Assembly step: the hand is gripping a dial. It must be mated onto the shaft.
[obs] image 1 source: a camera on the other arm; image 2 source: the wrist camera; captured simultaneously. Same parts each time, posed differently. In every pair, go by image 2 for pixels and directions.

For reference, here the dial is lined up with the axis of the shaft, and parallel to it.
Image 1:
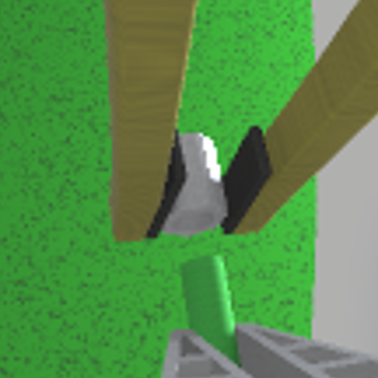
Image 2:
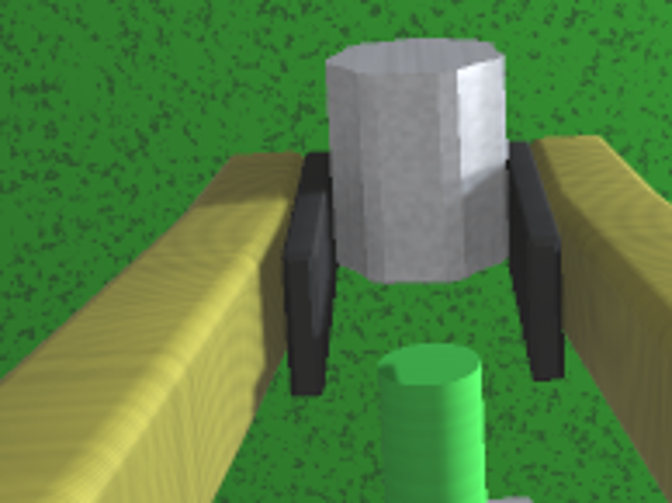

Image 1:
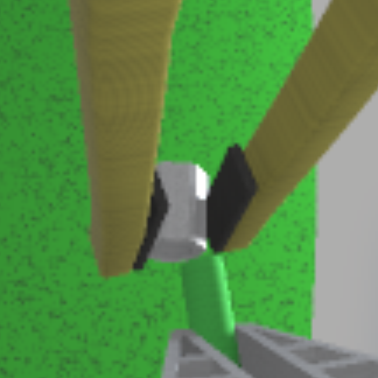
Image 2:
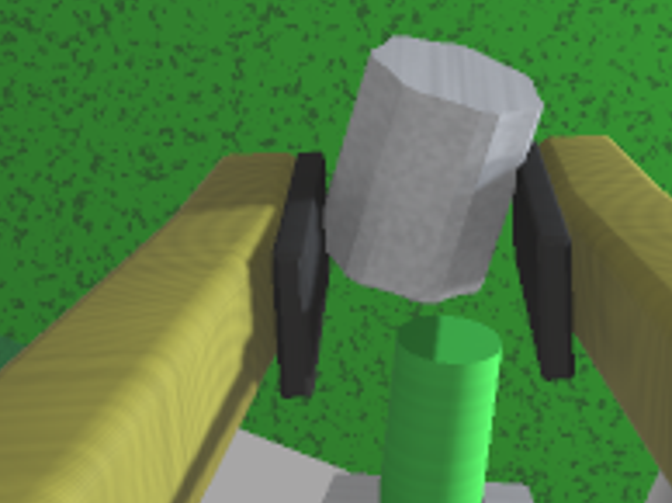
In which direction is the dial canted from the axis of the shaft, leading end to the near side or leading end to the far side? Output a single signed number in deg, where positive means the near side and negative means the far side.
-4
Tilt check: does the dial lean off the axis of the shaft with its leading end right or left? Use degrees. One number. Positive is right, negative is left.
-10
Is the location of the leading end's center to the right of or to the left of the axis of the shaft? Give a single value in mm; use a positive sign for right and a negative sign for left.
-4.9
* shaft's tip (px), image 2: [449, 338]
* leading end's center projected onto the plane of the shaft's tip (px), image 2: [393, 313]

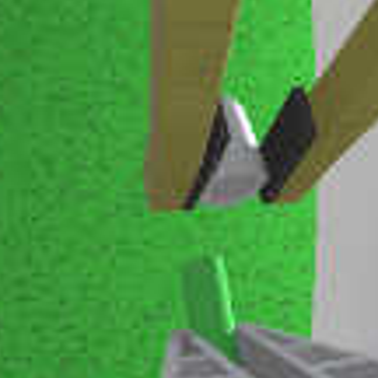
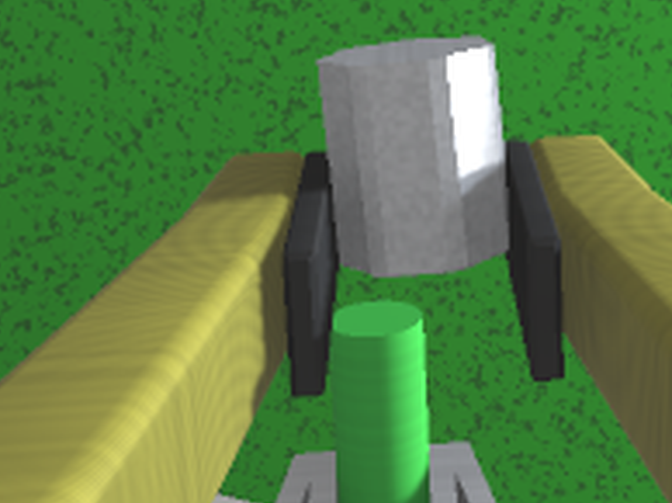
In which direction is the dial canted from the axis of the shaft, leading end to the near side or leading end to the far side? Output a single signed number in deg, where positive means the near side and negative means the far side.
4
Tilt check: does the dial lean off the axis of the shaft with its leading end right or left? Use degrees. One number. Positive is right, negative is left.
3
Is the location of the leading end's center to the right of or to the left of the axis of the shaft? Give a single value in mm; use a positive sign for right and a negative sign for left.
4.9
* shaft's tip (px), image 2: [375, 318]
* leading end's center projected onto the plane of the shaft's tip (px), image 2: [432, 368]

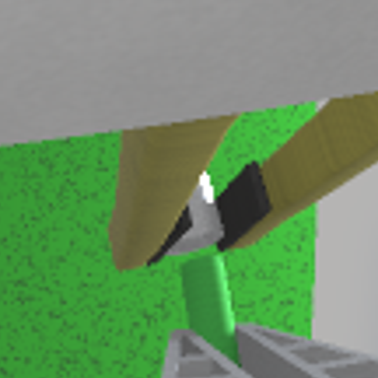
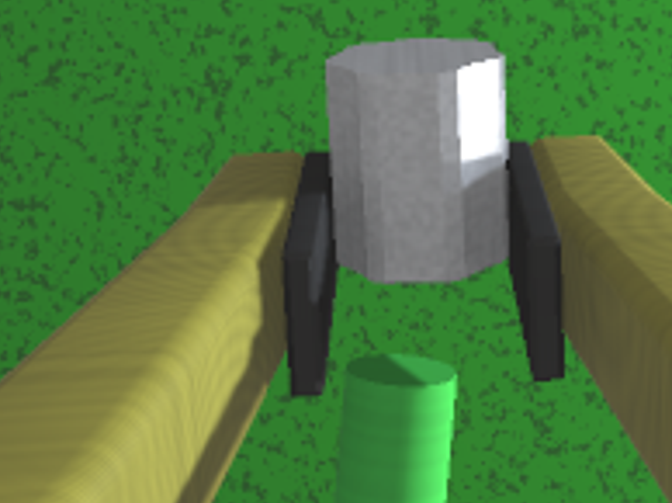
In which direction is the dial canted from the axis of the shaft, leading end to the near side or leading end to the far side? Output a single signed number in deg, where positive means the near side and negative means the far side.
-8
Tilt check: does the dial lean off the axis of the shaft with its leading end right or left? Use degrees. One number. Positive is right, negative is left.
7
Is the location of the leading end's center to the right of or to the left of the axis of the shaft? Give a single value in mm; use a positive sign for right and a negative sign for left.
1.1
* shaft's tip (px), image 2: [401, 369]
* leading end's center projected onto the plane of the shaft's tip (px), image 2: [416, 345]

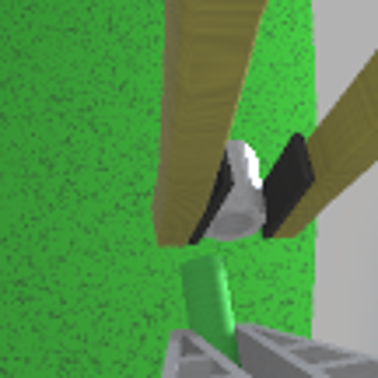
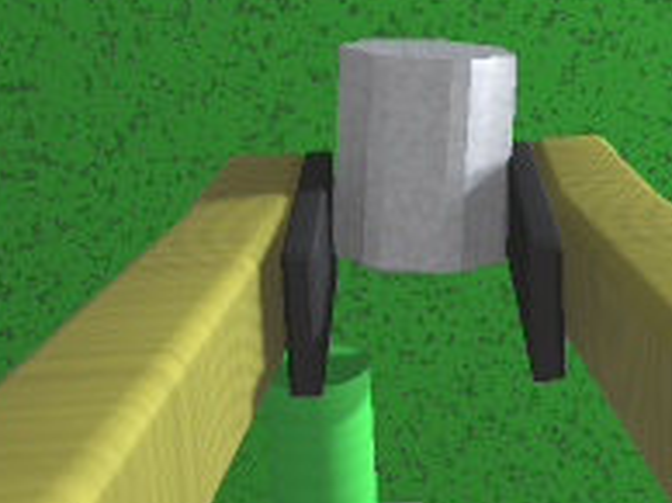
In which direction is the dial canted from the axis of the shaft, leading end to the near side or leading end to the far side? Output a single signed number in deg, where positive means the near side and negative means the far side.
5
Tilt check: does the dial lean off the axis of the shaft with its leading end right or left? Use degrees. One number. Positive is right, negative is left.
-6
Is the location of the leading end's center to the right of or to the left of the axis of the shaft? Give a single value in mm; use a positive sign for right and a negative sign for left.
9.1
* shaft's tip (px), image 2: [316, 366]
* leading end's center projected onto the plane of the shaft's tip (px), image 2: [423, 352]

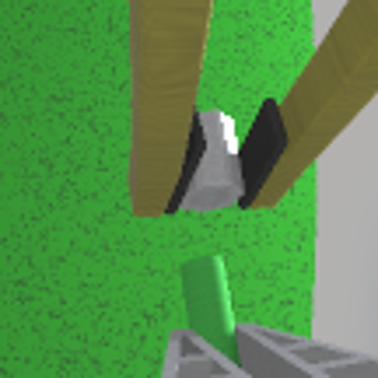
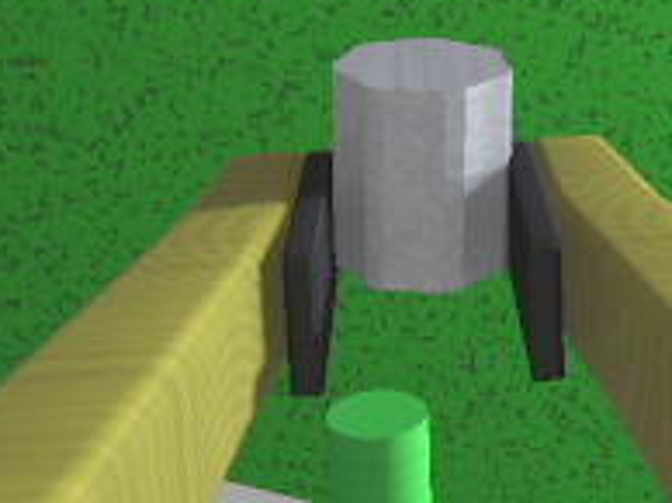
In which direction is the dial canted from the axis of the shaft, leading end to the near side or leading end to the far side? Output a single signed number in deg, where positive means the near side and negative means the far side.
-4
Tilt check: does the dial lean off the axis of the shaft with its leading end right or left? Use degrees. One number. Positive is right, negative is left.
-2
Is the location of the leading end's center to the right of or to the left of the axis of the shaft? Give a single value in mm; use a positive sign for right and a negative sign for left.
4.2
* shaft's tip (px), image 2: [377, 413]
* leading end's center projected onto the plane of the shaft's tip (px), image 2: [425, 415]
